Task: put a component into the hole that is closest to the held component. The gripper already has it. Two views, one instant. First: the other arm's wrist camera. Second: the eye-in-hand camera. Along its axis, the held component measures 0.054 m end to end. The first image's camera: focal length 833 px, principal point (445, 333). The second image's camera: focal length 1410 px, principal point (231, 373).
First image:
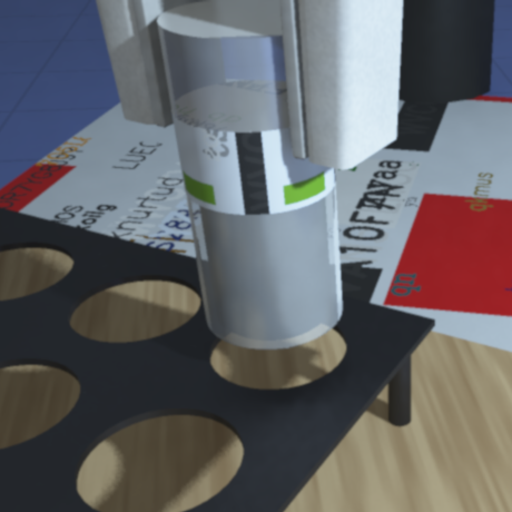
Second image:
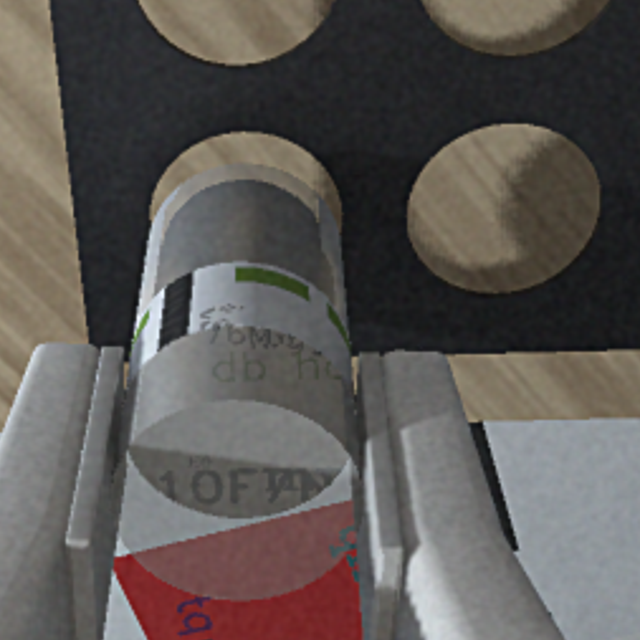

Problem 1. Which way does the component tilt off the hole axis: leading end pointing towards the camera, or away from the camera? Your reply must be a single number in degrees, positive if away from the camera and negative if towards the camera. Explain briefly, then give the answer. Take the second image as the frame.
If it were straight, the component would be seen about 28° from end-on
It's seen about 28° from end-on
Its back end leans 28 - 28 = 0°
So: 0
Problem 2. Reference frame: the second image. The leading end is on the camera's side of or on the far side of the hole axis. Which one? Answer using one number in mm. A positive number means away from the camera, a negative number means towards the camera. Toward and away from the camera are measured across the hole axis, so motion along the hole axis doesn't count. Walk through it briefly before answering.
The second image: leading end at (244, 248), hole at (246, 221)
The first image: leading end at (275, 315), hole at (278, 347)
Let g be the gap along the axis, d the offset away from the second image's camera, and s the offset to the right in the second image
s ≈ -0.1 mm
In the second image it looks 3.4 mm out along the axis: 0.45 g + 0.89 d = 3.4
In the first image it looks 6.1 mm out along the axis: 0.82 g + 0.44 d + 0.37 s = 6.1
Solving: g = 7.5 mm, d = 0.0 mm
So: 0.0
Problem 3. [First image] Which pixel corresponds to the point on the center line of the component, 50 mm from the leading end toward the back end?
(245, 43)
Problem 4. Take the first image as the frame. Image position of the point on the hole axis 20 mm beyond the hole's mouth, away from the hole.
(268, 256)
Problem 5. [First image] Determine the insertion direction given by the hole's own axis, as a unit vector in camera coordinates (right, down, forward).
[-0.02, 0.83, 0.56]
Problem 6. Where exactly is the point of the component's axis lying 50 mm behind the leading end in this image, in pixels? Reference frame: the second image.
(237, 481)
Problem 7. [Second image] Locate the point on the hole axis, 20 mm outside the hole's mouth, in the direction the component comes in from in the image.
(243, 295)
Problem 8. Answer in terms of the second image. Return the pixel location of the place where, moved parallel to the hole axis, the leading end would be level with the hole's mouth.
(245, 221)
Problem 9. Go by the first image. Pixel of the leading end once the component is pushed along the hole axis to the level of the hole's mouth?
(279, 347)
